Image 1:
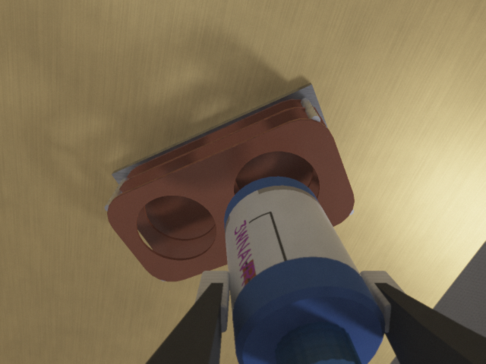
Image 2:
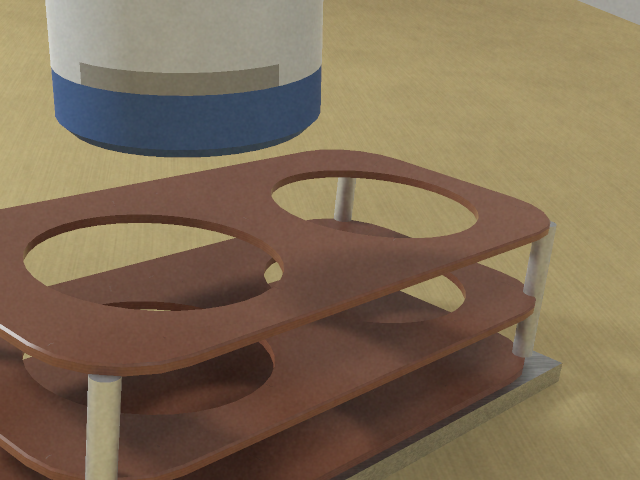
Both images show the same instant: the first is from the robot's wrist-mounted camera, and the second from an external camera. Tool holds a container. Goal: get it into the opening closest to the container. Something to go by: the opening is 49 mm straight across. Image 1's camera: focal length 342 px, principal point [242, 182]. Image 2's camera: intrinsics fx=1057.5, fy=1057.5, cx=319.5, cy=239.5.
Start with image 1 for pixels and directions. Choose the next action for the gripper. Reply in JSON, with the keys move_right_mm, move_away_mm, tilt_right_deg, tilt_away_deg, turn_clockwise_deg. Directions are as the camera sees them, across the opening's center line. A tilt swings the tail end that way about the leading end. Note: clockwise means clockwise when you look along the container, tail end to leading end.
{"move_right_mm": 4.6, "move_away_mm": 1.4, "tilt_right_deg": -6, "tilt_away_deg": 0, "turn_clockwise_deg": 0}
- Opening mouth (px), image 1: [276, 190]
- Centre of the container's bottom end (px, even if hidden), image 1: [271, 217]
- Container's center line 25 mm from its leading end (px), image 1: [281, 249]
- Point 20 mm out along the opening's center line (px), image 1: [279, 210]
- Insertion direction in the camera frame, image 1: [0.00, -0.48, 0.88]
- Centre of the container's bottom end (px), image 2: [189, 118]
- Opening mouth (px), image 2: [156, 257]
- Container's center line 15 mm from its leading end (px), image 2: [187, 37]
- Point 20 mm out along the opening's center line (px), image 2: [161, 156]
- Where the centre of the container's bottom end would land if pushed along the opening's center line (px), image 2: [181, 257]
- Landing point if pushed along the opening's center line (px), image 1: [268, 189]
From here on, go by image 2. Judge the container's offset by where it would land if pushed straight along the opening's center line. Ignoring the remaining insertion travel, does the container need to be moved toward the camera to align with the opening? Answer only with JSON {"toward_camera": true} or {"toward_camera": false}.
{"toward_camera": true}
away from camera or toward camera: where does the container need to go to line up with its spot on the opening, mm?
toward camera, 0.8 mm
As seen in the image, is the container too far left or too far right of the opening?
Too far right
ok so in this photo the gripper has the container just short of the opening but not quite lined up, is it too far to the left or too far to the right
too far to the right
